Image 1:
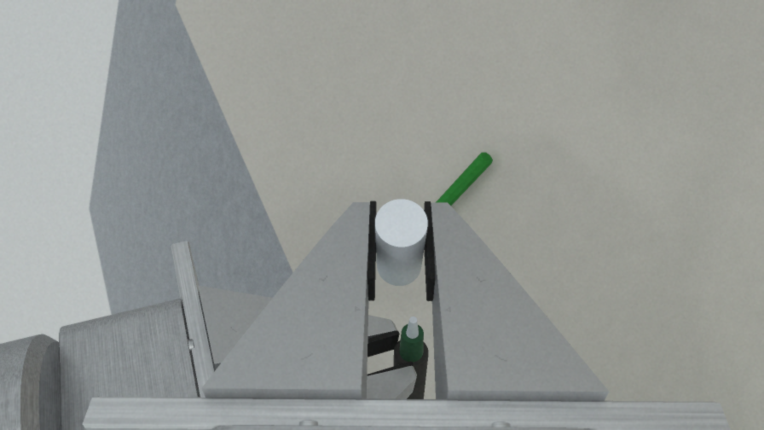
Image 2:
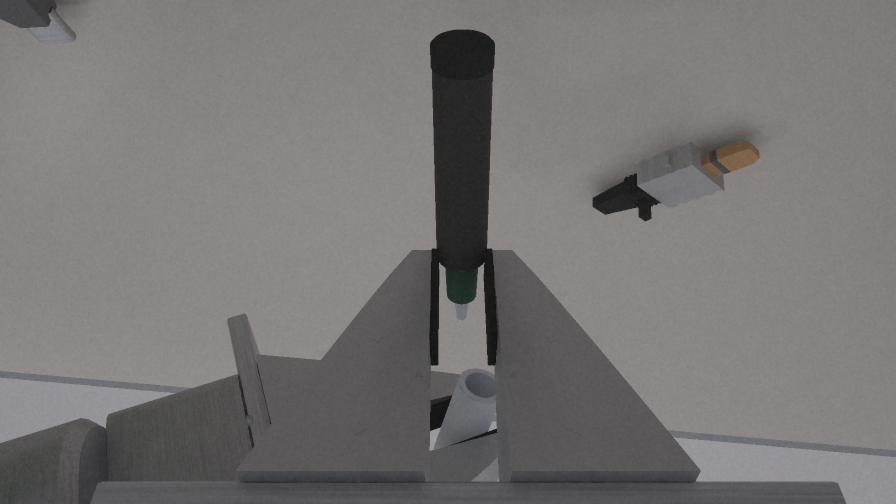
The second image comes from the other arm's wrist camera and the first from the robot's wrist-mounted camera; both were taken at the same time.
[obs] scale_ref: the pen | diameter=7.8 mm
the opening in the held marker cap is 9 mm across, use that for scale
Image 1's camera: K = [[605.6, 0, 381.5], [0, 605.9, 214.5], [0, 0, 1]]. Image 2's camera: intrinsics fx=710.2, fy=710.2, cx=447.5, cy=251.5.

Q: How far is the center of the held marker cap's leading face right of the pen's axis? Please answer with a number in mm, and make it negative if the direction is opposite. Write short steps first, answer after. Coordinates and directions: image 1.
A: Leading end at (399, 265), pen at (413, 319)
Gap along the axis ≈ 22.4 mm
Pushed straight on, it lands at (397, 308)
Its miss has a component of 15.9 px left
Scale that way ≈ 3.3 px/mm
Offset = 15.9 / 3.3 = 4.8 mm
Final answer: -4.8
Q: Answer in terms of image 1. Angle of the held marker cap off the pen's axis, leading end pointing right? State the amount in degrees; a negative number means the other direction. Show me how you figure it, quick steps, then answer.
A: Leading end at (399, 265)
20 mm back along its center line: (400, 236)
If it were straight, that would be at (400, 217)
The difference has a component of 1.2 px right
At about 3.99 px/mm, that's 1.2 / 3.99 = 0.3 mm
Its tail end leans asin(0.3 / 20) = 1° that way, so its leading end points left
Final answer: -1
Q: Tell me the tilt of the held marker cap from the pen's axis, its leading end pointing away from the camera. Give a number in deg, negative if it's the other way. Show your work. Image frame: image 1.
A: If it were straight, the held marker cap would be seen about 36° from end-on
It's seen about 21° from end-on
Its tail end leans 36 - 21 = 15° towards the camera, so its leading end points away from the camera
Final answer: 15
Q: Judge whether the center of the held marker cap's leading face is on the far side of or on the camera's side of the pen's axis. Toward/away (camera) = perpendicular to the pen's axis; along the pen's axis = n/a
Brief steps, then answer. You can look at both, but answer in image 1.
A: Image 1: leading end at (399, 265), pen at (413, 319)
Image 2: leading end at (481, 384), pen at (461, 316)
Let g be the gap along the axis, d the offset away from image 1's camera, and s the offset to the right in image 1
s ≈ -4.8 mm
In image 1 it looks 14.7 mm out along the axis: 0.52 g + 0.85 d + 0.02 s = 14.7
In image 2 it looks 17.7 mm out along the axis: 0.7 g - 0.3 d - 0.65 s = 17.7
Solving: g = 22.4 mm, d = 3.7 mm
Final answer: Far side
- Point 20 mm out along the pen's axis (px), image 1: (415, 281)
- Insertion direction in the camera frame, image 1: [0.00, 0.66, 0.75]
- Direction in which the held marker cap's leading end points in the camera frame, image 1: [0.01, 0.43, 0.90]
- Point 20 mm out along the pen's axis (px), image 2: (461, 370)
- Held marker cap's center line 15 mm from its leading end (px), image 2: (466, 423)
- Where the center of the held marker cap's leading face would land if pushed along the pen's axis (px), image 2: (483, 325)
